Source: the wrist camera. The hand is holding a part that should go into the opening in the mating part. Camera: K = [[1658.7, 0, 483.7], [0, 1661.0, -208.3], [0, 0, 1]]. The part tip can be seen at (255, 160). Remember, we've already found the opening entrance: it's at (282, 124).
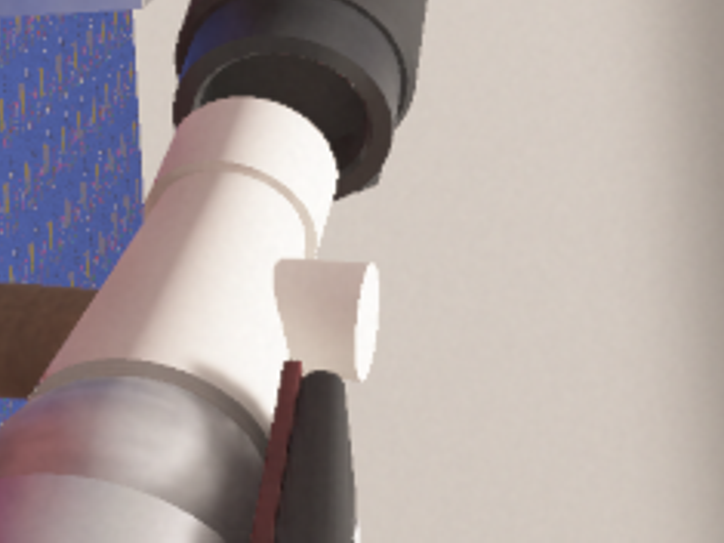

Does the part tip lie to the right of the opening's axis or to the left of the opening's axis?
left

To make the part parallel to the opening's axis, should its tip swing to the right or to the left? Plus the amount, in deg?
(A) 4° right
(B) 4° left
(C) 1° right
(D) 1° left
B

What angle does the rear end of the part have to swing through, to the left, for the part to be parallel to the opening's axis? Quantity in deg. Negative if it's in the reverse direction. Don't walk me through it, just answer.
-4

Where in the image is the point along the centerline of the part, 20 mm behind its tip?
(196, 320)

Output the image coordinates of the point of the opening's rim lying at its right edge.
(365, 143)

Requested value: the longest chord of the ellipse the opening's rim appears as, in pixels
170

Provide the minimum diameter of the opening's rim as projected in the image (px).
129

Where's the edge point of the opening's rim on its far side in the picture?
(267, 185)

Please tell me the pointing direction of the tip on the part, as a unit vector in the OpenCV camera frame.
[0.13, -0.48, 0.87]

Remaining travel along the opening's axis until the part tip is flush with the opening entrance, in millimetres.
5.4 mm

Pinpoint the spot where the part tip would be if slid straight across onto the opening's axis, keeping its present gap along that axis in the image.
(273, 162)

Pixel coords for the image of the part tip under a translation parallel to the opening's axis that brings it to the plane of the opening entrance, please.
(264, 122)

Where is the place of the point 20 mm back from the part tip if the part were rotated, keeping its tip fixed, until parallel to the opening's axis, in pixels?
(214, 322)
